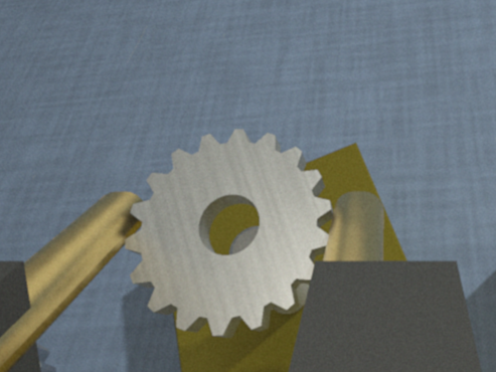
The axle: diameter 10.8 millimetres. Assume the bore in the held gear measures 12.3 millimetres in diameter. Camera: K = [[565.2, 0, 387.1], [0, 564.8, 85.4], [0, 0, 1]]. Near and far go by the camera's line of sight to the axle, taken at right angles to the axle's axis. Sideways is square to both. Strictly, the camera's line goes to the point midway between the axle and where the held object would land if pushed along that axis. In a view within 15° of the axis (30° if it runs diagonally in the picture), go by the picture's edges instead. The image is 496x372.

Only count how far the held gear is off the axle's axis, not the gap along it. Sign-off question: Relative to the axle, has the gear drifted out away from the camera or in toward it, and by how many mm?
Out away from the camera, 1.8 mm
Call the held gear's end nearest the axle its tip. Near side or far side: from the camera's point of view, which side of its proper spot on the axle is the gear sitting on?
Far side
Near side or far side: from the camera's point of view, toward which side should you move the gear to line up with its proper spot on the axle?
Near side
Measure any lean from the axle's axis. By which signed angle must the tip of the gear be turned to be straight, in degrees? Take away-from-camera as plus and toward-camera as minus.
-14°
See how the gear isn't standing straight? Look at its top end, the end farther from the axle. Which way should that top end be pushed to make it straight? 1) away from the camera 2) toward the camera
1
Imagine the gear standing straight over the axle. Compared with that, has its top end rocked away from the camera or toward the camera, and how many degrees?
Toward the camera, 14 degrees.
